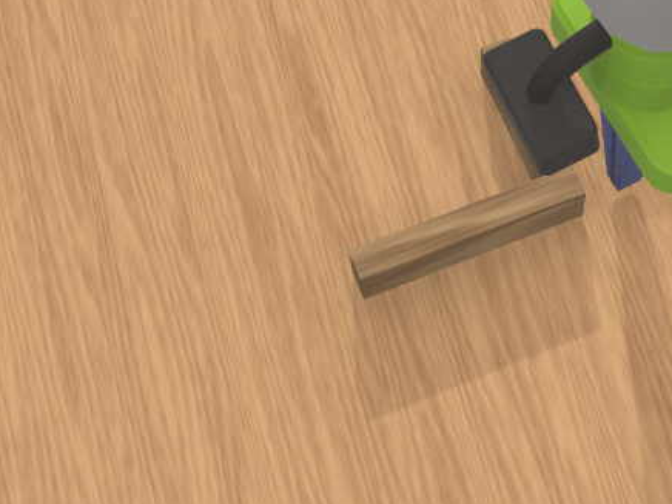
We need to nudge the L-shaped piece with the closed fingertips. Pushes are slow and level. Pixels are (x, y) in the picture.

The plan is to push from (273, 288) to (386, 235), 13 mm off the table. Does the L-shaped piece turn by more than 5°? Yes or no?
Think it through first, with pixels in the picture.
In the picture, it goes mostly right.
The center of mass is at (491, 185).
The push's line passes through the center of mass.
Pushing right, through the center of mass, slides it with almost no turn.
Answer: No
